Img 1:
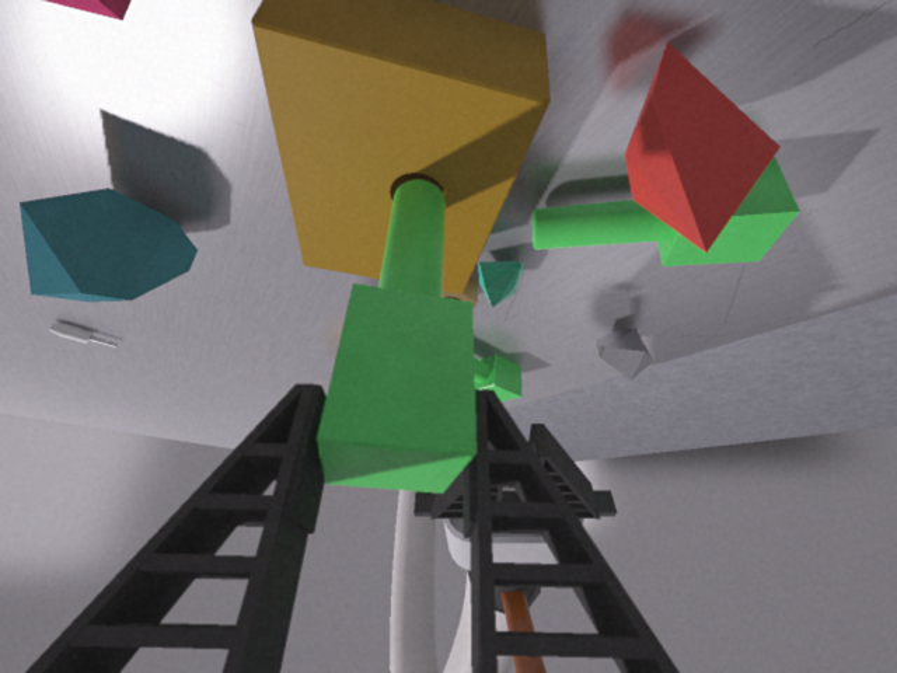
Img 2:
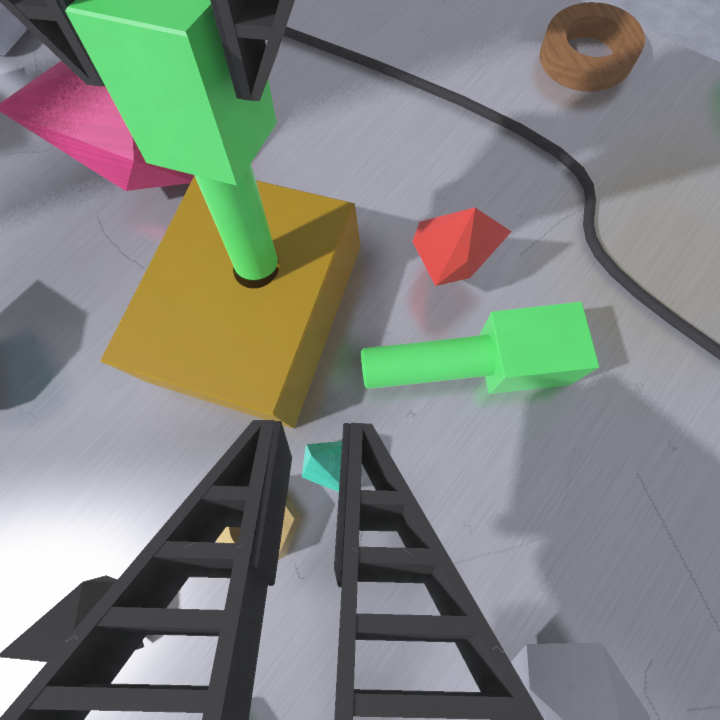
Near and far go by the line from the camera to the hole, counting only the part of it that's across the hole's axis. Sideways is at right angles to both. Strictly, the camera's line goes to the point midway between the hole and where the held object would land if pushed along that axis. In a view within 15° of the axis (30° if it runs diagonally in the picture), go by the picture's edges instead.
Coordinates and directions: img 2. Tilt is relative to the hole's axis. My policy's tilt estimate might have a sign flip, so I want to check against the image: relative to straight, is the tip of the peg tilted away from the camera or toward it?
The tip is tilted toward the camera.

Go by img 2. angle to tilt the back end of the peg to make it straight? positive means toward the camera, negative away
+5°

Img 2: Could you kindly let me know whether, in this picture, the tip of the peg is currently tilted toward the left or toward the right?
The tip is tilted toward the left.

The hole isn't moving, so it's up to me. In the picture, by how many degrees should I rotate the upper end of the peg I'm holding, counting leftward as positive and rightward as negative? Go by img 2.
8°

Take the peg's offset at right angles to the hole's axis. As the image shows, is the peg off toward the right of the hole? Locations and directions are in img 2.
Yes
